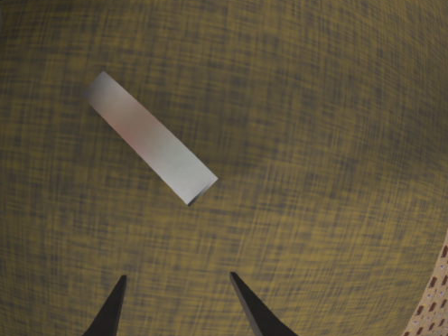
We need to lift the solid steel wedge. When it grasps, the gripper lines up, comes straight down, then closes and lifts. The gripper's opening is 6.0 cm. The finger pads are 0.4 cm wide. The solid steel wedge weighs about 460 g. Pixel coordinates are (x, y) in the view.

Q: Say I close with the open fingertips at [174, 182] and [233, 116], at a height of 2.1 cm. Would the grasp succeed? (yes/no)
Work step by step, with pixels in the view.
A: Way in: a finger hits the solid steel wedge at [175, 190].
Answer: no
